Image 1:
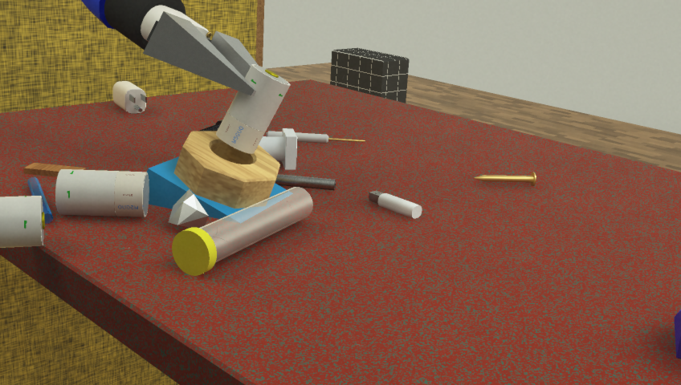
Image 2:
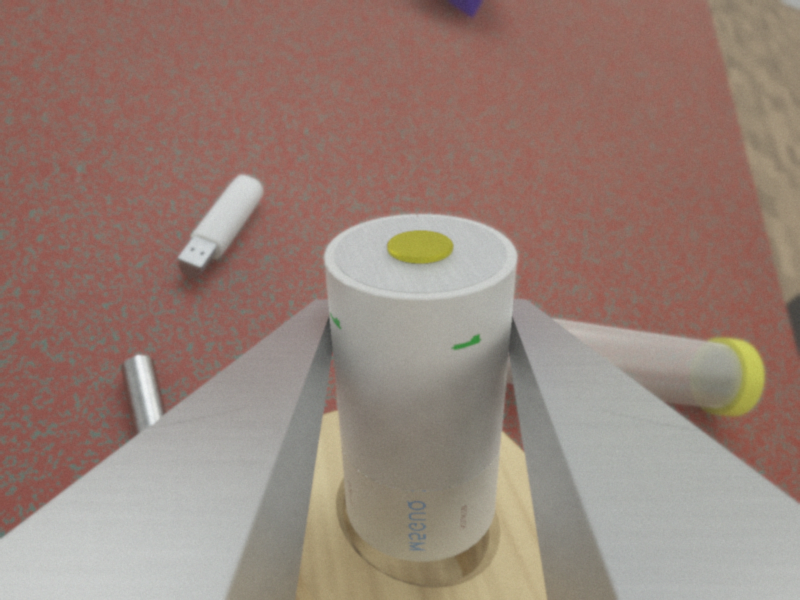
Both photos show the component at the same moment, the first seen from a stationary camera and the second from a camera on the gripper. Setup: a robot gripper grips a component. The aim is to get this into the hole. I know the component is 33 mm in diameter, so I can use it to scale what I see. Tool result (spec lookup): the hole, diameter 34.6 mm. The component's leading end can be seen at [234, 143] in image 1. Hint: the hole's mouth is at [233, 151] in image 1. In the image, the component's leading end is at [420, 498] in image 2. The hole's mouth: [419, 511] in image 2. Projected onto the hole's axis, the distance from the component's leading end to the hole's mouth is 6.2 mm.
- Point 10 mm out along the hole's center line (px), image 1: [237, 140]
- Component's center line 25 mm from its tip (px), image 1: [249, 115]
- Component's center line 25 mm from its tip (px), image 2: [420, 411]
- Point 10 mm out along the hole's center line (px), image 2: [429, 480]
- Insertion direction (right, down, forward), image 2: [-0.22, 0.84, 0.49]
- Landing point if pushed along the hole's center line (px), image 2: [414, 517]
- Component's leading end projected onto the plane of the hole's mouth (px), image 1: [232, 150]
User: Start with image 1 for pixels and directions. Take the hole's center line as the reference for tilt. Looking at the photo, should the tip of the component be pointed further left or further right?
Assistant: It should be pointed further right.
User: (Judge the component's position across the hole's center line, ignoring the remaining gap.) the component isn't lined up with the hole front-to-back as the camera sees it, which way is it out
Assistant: back, away from the camera
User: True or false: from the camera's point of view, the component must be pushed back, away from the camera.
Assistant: False
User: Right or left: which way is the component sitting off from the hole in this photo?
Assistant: left
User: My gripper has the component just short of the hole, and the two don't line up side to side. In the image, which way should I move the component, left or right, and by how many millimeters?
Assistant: Right, 1 mm
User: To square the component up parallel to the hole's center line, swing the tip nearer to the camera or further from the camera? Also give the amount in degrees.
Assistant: Further, 11°
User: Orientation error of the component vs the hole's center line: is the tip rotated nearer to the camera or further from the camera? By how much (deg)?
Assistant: Nearer, 11°
